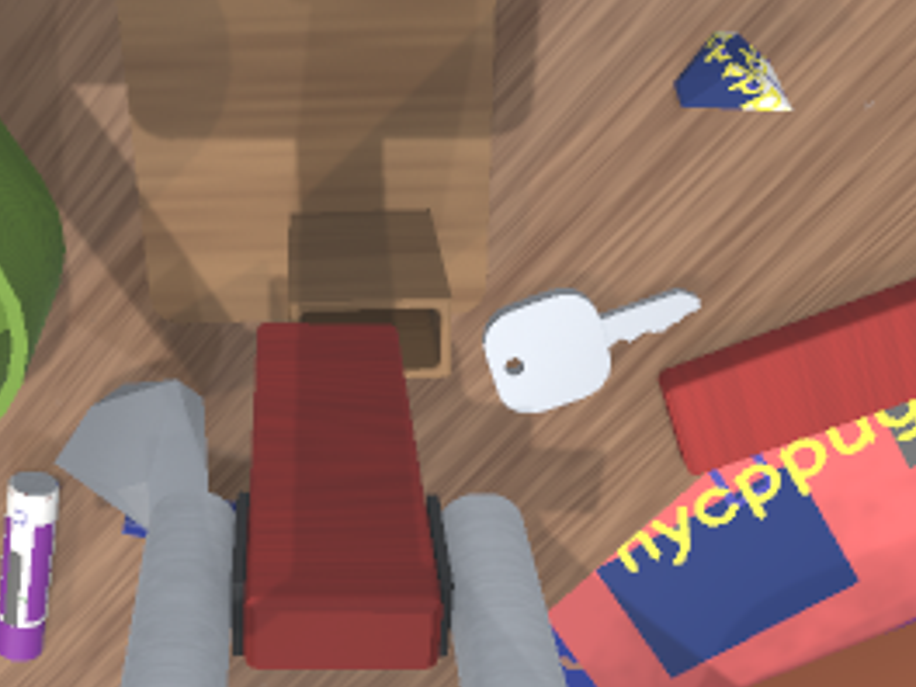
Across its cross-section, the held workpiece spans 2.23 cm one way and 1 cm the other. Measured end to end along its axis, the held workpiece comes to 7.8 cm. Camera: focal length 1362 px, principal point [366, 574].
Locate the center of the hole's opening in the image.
[370, 341]
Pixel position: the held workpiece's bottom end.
[327, 349]
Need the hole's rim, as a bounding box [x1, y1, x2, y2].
[299, 308, 441, 373]
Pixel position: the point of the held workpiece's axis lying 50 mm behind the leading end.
[336, 512]
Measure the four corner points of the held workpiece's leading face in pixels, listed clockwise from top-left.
[264, 326], [389, 328], [387, 372], [264, 370]
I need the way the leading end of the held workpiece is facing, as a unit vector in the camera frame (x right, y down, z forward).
[-0.05, -0.56, 0.83]
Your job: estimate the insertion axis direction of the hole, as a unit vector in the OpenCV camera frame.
[-0.04, -0.56, 0.83]
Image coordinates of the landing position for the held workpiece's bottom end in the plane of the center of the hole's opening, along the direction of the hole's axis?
[326, 342]
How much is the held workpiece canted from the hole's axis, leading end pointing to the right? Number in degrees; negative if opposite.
0
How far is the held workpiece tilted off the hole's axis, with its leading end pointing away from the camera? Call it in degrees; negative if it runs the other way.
0
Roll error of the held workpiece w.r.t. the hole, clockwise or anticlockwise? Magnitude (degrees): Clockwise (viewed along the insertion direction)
Clockwise, 3°
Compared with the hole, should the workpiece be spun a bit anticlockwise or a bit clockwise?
anticlockwise
